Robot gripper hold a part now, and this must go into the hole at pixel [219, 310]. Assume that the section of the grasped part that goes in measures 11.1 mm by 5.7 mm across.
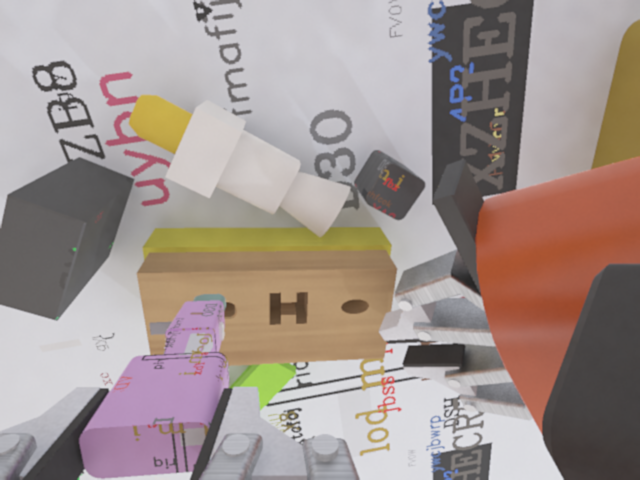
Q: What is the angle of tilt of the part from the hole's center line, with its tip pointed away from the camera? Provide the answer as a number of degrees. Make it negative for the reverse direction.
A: 9
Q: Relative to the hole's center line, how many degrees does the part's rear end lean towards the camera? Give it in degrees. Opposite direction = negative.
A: 9
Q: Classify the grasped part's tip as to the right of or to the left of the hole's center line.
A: left
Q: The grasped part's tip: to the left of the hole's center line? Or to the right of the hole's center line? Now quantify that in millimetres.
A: 3.8 mm left
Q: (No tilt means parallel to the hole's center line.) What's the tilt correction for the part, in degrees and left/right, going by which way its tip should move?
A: 4° left
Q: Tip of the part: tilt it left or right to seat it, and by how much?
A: Left by 4°
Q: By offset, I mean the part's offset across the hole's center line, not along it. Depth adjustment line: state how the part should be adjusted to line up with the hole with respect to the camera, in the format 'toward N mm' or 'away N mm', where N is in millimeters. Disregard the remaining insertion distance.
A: away 12.1 mm
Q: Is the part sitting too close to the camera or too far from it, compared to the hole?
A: Too close
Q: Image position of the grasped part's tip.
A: (211,299)
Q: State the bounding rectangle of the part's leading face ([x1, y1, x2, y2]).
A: [199, 293, 223, 305]
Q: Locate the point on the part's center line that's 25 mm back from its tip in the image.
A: (197,333)
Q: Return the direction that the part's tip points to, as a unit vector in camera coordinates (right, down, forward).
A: [-0.09, -0.27, 0.96]
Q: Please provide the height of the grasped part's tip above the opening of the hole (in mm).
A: 11.0
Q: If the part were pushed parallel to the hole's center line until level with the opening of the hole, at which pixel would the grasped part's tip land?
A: (215,283)
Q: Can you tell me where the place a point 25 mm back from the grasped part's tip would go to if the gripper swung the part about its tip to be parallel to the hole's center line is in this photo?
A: (200,344)
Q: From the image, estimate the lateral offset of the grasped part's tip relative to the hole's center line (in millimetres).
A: 12.7
